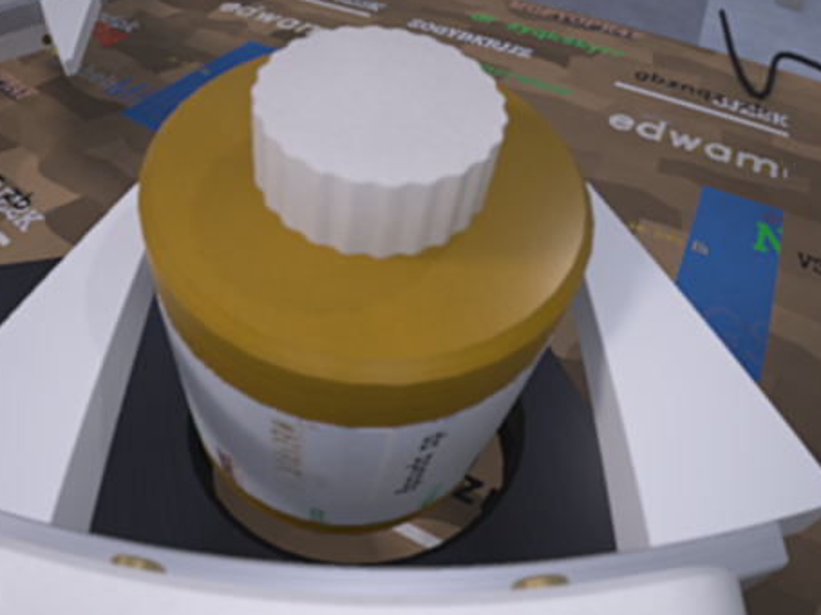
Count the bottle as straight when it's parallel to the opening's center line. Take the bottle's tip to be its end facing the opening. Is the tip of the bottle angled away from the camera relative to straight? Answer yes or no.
yes
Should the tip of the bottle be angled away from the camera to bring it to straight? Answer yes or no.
no
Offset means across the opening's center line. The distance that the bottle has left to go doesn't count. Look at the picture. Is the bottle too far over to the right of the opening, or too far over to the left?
left
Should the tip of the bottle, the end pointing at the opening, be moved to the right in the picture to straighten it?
Yes
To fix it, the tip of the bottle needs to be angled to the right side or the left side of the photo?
It needs to be angled to the right side.
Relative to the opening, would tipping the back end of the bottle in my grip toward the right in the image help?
No
